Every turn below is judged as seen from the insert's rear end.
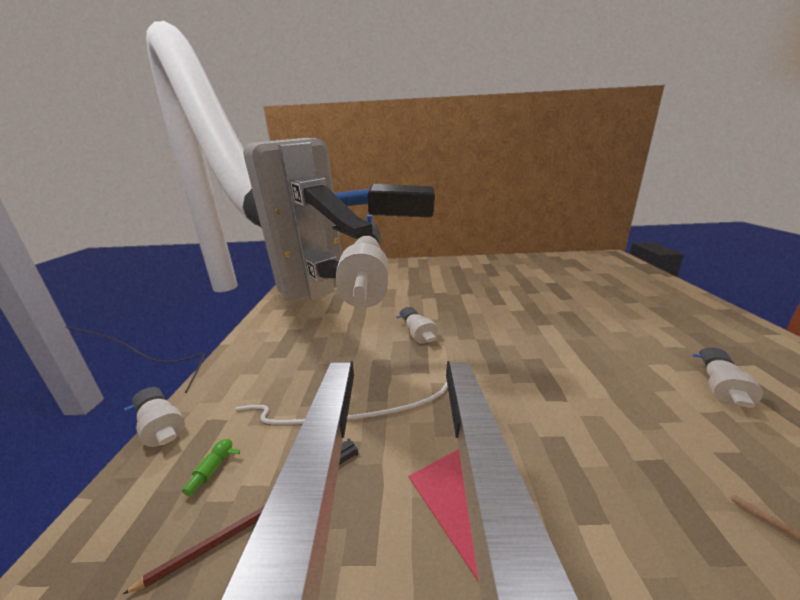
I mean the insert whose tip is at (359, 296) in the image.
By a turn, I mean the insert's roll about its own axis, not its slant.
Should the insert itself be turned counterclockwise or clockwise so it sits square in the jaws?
Clockwise
